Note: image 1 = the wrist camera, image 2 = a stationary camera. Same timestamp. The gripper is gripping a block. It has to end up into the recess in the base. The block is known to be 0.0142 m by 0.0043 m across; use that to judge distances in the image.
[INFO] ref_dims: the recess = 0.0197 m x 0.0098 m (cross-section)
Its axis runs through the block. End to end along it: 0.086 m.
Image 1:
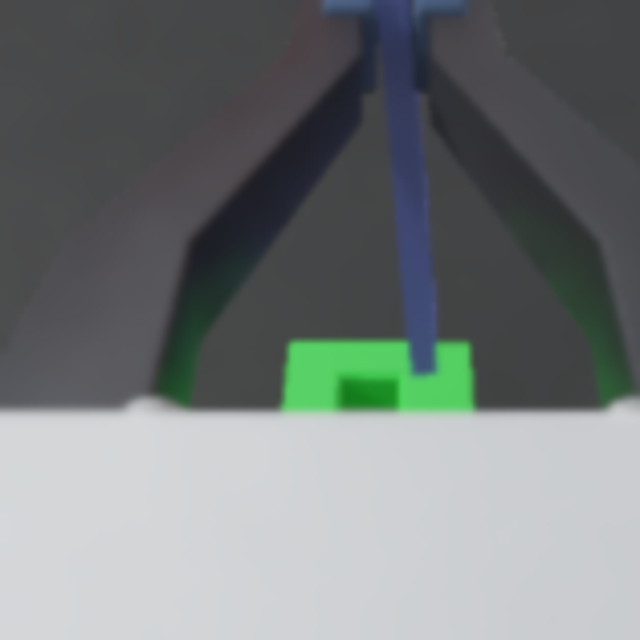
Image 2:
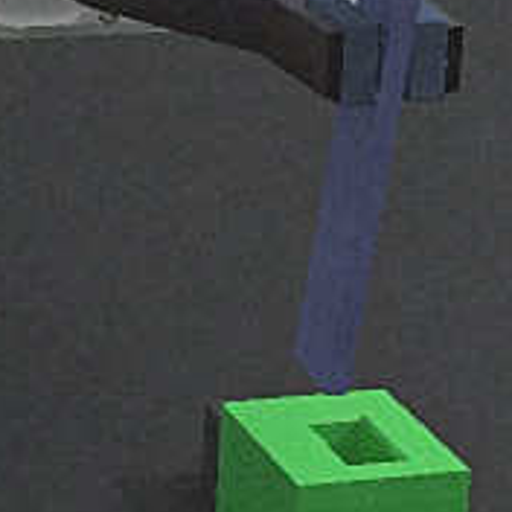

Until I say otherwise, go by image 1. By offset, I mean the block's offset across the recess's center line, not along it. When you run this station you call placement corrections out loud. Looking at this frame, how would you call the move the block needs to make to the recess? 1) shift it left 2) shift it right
1

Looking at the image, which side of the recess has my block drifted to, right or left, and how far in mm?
Right, 8.8 mm

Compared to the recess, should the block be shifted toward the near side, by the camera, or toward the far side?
Toward the near side, 3.8 mm.

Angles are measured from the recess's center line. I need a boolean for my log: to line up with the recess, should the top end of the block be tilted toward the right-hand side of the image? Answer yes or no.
yes

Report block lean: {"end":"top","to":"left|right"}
{"end":"top","to":"left"}

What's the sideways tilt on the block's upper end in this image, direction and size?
Left, 4°

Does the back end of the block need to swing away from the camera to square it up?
No

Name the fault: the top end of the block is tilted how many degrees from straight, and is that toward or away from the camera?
7 degrees away from the camera
